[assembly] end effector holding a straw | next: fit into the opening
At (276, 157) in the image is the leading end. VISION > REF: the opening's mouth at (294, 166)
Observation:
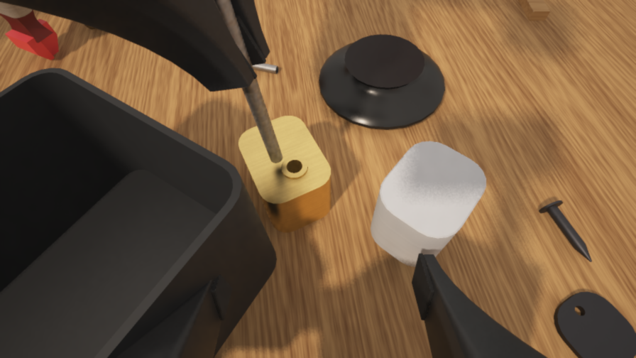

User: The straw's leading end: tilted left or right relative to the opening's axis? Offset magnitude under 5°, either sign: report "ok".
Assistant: ok
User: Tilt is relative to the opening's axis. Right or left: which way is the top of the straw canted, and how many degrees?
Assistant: Left, 3 degrees
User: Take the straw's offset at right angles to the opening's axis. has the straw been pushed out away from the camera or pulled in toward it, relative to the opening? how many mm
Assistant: pushed out away from the camera, 3.7 mm
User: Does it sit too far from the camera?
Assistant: Yes.
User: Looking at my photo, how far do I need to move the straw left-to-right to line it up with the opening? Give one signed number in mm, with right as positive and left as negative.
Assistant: +6.7 mm
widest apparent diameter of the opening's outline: 16 px
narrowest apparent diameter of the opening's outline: 13 px
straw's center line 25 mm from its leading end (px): (262, 119)
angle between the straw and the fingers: 19°
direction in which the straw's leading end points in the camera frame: [0.08, 0.51, 0.86]
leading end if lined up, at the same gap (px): (293, 161)
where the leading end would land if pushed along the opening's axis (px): (277, 162)
